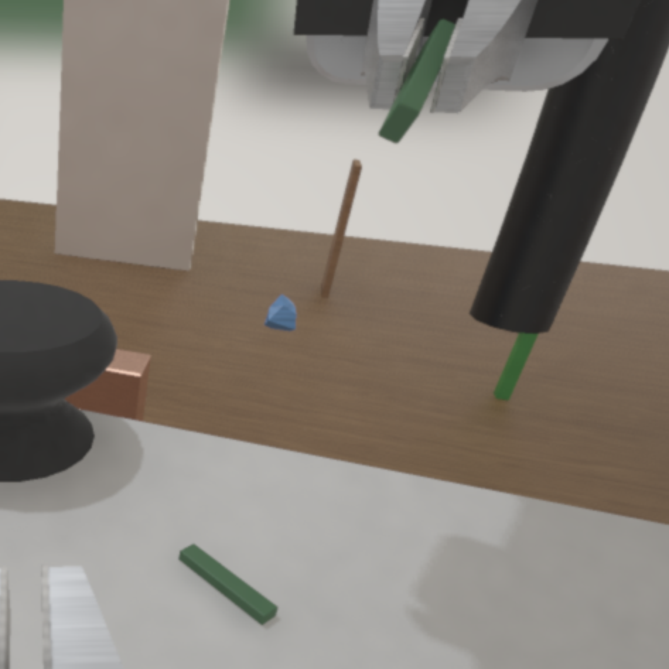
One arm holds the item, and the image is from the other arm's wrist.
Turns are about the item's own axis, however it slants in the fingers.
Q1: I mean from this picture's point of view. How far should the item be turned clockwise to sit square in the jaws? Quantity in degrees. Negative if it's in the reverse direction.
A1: -22
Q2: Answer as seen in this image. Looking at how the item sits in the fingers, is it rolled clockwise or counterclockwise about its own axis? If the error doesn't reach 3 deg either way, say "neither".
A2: clockwise
